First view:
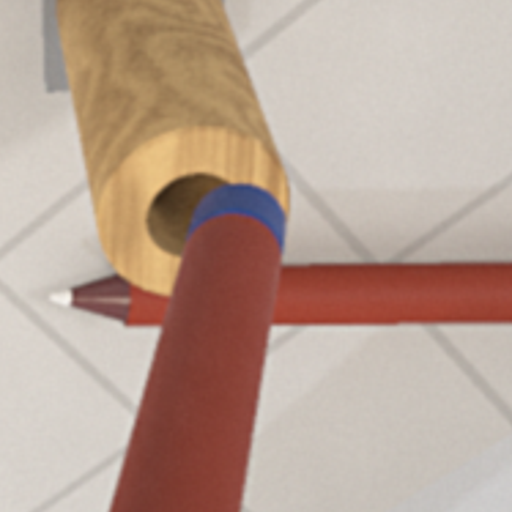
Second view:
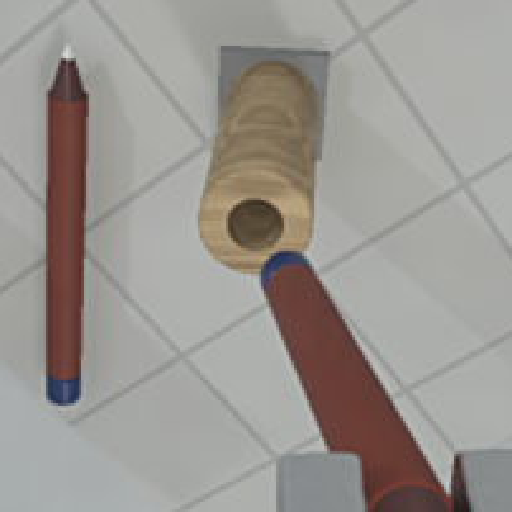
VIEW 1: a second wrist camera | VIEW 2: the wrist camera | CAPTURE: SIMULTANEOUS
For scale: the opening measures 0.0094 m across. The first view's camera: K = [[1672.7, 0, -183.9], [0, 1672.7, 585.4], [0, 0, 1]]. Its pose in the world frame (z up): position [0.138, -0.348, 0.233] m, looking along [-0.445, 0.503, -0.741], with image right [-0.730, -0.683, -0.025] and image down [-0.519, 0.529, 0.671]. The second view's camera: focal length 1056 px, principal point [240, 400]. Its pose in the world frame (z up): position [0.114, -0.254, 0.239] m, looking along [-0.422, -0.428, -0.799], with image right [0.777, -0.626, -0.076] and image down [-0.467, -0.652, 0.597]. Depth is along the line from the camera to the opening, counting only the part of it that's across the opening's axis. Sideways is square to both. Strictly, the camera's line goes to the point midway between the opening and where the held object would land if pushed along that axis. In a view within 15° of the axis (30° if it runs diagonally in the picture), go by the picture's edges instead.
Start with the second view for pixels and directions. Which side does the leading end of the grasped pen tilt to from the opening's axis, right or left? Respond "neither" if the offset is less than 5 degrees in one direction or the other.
left
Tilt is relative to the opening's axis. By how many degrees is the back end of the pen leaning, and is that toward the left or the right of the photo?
9°, toward the right.
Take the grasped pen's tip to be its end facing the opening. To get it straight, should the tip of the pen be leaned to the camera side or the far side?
Lean it 15° to the camera side.
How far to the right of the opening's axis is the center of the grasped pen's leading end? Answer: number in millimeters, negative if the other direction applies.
6
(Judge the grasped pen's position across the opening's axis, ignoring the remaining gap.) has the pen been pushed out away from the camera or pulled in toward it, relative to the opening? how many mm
pushed out away from the camera, 2 mm
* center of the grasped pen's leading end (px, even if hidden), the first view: [239, 223]
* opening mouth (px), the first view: [193, 216]
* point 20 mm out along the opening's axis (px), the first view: [225, 329]
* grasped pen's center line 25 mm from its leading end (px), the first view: [213, 338]
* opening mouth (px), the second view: [255, 225]
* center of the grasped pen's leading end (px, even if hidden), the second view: [285, 275]
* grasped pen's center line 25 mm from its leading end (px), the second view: [311, 327]
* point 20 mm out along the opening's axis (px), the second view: [246, 288]
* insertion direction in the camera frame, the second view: [0.08, -0.60, 0.80]
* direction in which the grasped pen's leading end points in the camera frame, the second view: [-0.10, -0.39, 0.92]
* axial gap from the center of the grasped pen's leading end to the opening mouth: 11 mm
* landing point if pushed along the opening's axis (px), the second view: [288, 240]
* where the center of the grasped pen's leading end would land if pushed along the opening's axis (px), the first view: [220, 162]
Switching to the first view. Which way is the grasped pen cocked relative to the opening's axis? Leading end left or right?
right
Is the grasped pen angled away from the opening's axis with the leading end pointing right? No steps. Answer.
yes
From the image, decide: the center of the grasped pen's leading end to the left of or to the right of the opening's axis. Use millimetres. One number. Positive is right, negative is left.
4
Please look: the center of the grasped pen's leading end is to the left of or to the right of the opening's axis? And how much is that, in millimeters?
4 mm right
